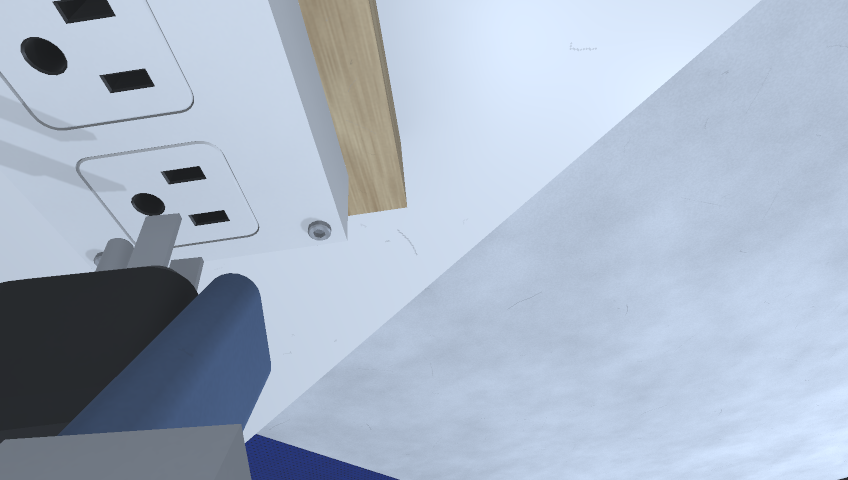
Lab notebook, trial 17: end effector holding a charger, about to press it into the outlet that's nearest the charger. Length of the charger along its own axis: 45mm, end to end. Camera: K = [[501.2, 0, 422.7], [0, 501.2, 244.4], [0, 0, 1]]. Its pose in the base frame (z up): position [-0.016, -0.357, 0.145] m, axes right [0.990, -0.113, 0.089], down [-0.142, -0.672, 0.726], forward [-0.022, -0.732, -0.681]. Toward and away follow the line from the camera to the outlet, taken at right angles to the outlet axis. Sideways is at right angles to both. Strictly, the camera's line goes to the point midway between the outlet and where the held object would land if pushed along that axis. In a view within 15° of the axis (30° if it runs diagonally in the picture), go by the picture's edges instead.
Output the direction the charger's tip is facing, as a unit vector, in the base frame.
[-0.04, 0.00, -1.00]

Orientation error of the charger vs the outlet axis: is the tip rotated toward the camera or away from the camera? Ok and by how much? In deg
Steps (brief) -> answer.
Tip at [151, 241]
30 mm back along its center line: [105, 372]
If it were straight, that would be at [99, 374]
The difference has a component of 2.3 px toward the camera
At about 3.02 px/mm, that's 2.3 / 3.02 = 0.8 mm
Its back end leans asin(0.8 / 30) = 2° that way, so its tip points away from the camera
=> away, 2°

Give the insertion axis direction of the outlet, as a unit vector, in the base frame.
[0.00, 0.00, -1.00]

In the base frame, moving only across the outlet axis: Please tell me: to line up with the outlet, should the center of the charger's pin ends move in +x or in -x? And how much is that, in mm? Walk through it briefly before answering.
Move right ≈ 1.4 mm, along [0.77, -0.64, 0.00]
Move away from the camera ≈ -1.0 mm, along [-0.64, -0.77, 0.00]
x: 1.4 × 0.77 + -1.0 × -0.64 = 1.7 mm
=> +x, 1.7 mm

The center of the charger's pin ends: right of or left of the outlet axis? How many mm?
left, 1.4 mm

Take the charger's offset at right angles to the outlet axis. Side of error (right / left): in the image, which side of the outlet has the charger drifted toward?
Left

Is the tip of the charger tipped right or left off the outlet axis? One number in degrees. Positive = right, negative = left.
-1

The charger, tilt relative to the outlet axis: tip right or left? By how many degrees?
left, 1°

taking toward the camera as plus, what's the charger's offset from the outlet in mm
-1.0 mm

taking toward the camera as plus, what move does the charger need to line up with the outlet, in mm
+1.0 mm

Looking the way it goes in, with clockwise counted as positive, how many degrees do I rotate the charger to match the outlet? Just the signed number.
-5

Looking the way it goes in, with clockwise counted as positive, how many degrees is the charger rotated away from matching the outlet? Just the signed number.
+5

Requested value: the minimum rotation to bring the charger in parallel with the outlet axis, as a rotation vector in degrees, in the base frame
[0, -2, 0]

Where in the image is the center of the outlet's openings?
[174, 200]

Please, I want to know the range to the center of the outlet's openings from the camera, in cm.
12.4 cm

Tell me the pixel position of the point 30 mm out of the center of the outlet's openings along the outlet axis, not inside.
[132, 312]

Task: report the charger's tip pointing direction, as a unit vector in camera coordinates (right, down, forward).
[-0.12, -0.72, 0.68]

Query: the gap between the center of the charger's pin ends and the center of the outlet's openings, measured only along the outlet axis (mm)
12.2 mm

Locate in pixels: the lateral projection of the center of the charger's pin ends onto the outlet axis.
[159, 240]

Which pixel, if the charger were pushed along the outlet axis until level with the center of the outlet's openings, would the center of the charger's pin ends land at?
[166, 201]
